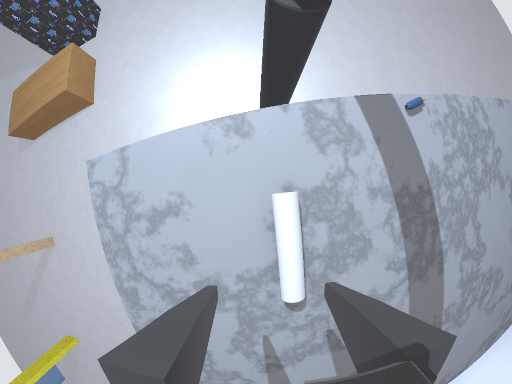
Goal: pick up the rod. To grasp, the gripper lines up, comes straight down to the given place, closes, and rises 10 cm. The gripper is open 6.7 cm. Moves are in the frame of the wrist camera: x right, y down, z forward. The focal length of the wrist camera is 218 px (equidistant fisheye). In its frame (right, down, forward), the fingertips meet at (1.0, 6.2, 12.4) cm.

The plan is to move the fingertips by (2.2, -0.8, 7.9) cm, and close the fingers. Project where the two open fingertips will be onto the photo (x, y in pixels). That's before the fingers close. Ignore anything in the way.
(254, 248) and (322, 246)

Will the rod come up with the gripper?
No.
